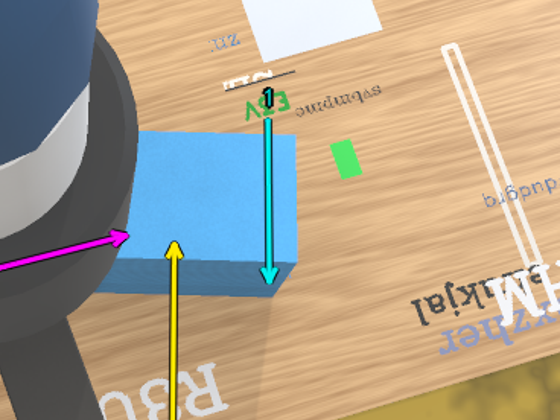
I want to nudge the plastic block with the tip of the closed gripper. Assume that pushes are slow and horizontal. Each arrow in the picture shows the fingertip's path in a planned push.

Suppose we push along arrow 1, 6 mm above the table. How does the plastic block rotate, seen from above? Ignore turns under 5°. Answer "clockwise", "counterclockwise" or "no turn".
clockwise
